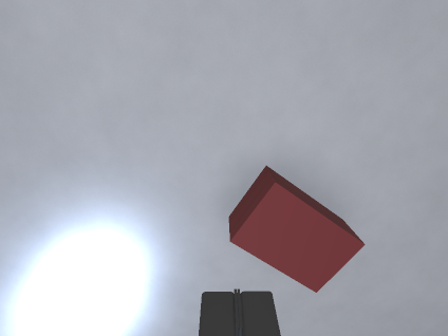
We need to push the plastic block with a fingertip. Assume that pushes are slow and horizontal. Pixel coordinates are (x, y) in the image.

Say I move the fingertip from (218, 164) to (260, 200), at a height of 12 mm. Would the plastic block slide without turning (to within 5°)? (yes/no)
yes
